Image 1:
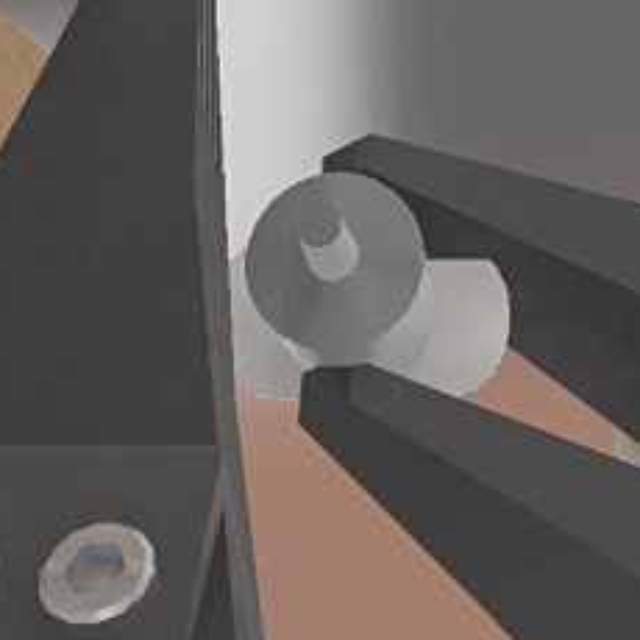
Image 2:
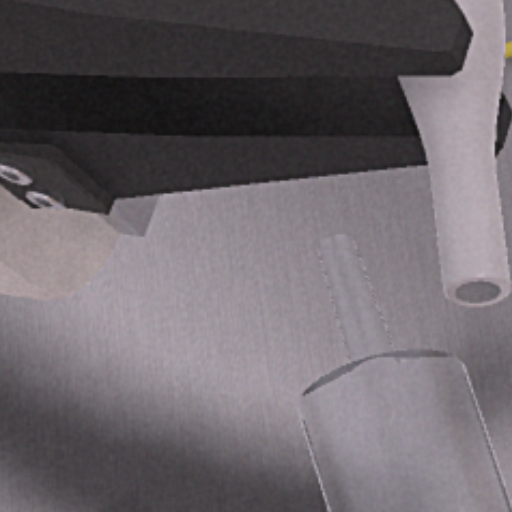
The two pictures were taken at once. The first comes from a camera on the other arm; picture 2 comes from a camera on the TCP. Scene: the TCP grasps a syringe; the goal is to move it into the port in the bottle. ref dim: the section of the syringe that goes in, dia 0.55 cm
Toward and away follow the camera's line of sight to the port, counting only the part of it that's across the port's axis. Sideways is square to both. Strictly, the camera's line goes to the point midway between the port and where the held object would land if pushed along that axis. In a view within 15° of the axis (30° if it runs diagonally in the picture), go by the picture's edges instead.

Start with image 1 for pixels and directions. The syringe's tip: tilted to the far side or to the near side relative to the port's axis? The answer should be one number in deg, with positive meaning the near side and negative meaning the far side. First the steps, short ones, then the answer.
Tip at (319, 225)
50 mm back along its center line: (354, 302)
If it were straight, that would be at (375, 375)
The difference has a component of 72.4 px to the far side
At about 7.71 px/mm, that's 72.4 / 7.71 = 9.4 mm
Its tail end leans asin(9.4 / 50) = 11° that way, so its tip points to the near side
So: 11
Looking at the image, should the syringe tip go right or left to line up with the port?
Left
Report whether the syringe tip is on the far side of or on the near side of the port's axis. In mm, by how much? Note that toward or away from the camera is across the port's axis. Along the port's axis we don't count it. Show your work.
Image 1: tip at (319, 225), port at (139, 116)
Image 2: tip at (335, 244), port at (477, 292)
Let g be the gap along the axis, d the offset away from image 1's camera, and s the offset to the right in image 1
s ≈ 11.5 mm
In image 1 it looks 17.9 mm out along the axis: 0.48 g - 0.88 d + 0.06 s = 17.9
In image 2 it looks -6.9 mm out along the axis: 0.88 g + 0.12 d - 0.46 s = -6.9
Solving: g = 0.8 mm, d = -19.1 mm
So: Near side, 19.1 mm
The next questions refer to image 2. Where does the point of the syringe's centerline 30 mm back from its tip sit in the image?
(408, 468)
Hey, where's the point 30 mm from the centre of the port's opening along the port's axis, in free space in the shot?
(503, 502)
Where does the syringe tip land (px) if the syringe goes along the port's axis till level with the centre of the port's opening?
(335, 239)
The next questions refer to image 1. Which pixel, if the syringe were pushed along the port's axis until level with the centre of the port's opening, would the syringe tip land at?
(318, 222)
